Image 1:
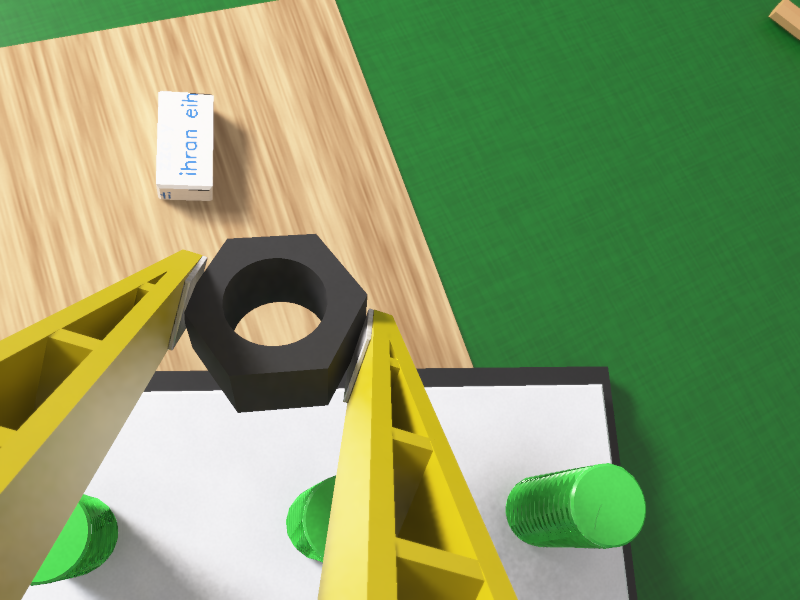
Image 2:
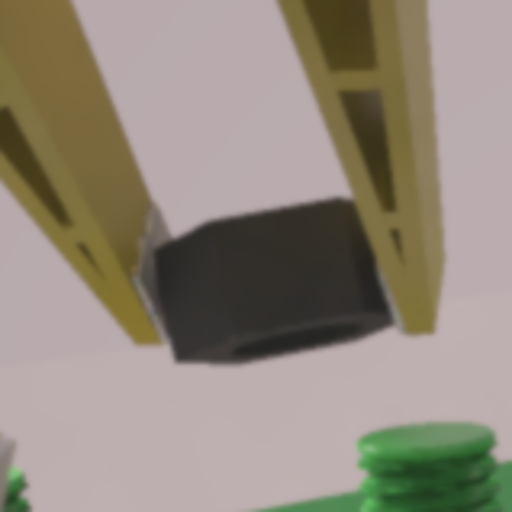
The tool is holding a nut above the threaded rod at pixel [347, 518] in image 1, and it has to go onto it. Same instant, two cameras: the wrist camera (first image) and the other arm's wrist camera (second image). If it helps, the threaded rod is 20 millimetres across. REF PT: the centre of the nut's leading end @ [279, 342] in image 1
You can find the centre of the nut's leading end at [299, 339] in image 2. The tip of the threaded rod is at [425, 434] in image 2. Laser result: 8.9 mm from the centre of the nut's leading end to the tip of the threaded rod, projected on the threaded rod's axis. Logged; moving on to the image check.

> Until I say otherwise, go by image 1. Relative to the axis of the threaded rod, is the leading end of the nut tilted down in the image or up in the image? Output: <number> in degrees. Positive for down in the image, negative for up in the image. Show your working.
Leading end at [279, 342]
10 mm back along its center line: [277, 318]
If it were straight, that would be at [283, 331]
The difference has a component of 12.8 px up in the image
At about 4.7 px/mm, that's 12.8 / 4.7 = 2.7 mm
Its rear end leans asin(2.7 / 10) = 16° that way, so its leading end points down in the image
Final answer: 16
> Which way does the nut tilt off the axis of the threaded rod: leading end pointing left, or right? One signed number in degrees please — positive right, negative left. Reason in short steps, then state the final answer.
Leading end at [279, 342]
10 mm back along its center line: [277, 318]
If it were straight, that would be at [283, 331]
The difference has a component of 6.3 px left
At about 4.9 px/mm, that's 6.3 / 4.9 = 1.3 mm
Its rear end leans asin(1.3 / 10) = 7° that way, so its leading end points right
Final answer: 7
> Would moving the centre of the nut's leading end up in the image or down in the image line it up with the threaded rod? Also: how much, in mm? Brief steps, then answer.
Leading end at [279, 342], threaded rod at [347, 518]
Gap along the axis ≈ 8.9 mm
Pushed straight on, it lands at [277, 351]
Its miss has a component of 165.5 px up in the image
Scale that way ≈ 4.51 px/mm
Offset = 165.5 / 4.51 = 36.7 mm
Final answer: down, 36.7 mm
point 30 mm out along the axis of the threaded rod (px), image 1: [371, 515]
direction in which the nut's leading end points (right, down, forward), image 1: [-0.07, 0.53, 0.84]
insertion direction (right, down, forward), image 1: [-0.21, 0.28, 0.94]
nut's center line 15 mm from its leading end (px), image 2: [275, 241]
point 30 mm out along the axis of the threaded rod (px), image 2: [403, 215]
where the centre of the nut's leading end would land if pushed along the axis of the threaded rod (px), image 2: [305, 398]
